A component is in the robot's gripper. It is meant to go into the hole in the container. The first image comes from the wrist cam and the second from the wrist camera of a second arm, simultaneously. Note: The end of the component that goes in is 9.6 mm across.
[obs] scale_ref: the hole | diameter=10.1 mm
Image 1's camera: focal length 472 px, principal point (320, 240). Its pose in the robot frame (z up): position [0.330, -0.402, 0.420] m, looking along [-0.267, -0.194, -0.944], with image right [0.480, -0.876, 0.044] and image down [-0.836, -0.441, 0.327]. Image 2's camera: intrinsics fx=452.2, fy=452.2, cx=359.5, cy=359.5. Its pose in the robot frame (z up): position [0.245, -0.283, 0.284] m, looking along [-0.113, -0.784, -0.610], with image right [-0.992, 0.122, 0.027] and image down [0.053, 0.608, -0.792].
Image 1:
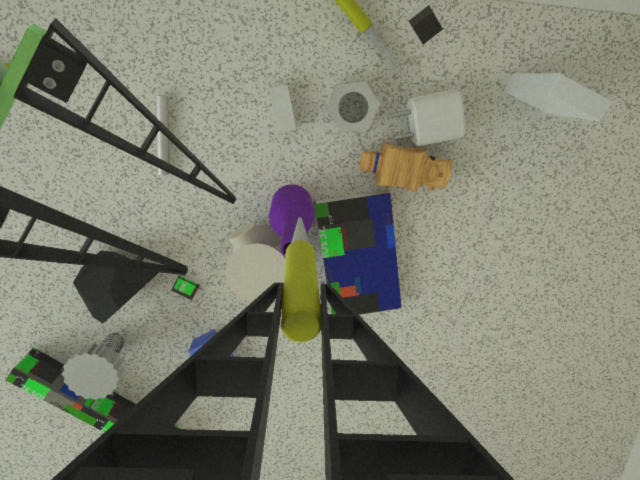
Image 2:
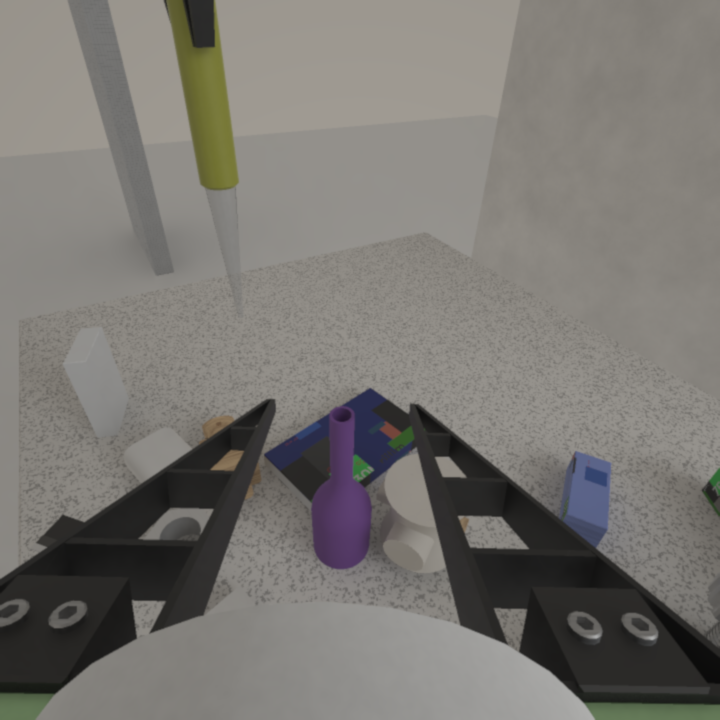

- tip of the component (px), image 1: (300, 219)
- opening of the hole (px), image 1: (290, 249)
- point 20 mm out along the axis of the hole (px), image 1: (289, 260)
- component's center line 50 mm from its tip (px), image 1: (300, 253)
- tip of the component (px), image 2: (240, 316)
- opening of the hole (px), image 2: (341, 414)
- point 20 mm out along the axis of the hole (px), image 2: (342, 385)
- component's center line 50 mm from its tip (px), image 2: (219, 182)
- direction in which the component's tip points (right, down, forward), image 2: [-0.03, 0.79, 0.61]
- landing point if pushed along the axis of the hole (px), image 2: (260, 441)
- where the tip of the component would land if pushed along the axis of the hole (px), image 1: (299, 188)
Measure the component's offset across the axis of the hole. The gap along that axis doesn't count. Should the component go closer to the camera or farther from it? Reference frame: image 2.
Farther
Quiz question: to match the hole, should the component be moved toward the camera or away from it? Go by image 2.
Away from it
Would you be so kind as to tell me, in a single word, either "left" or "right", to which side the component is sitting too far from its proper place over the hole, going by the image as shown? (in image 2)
left
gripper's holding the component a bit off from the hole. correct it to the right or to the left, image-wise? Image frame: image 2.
to the right
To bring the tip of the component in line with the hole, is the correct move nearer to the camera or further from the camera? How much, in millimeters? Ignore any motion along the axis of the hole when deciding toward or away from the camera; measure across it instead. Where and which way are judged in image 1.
further, 42 mm
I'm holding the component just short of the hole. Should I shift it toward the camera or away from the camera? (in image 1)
I should shift it away from the camera.
